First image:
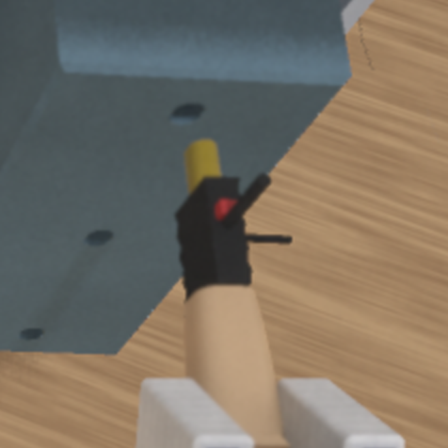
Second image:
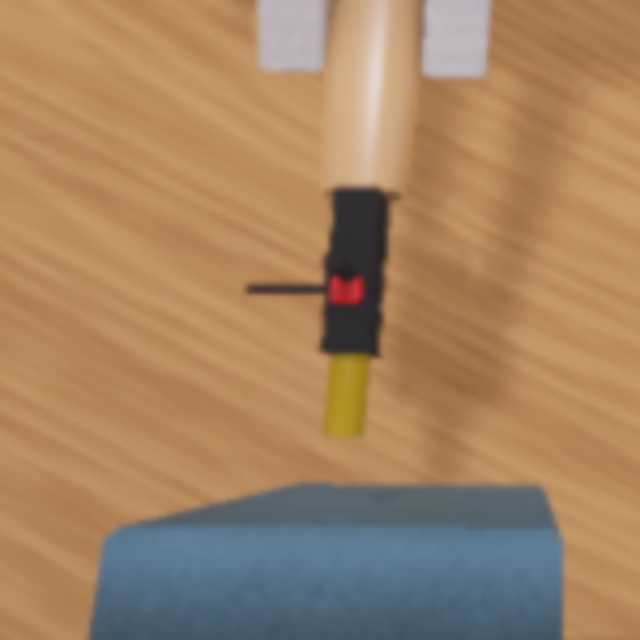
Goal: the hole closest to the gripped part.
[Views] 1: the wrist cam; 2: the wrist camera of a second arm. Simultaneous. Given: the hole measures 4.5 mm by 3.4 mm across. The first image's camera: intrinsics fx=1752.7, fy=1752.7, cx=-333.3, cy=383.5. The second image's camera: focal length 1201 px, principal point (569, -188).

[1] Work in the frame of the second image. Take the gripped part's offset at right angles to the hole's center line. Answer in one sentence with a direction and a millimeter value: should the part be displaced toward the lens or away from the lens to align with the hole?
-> It should be displaced 2.2 mm away from the lens.
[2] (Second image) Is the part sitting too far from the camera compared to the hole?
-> No
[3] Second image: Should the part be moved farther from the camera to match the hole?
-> Yes
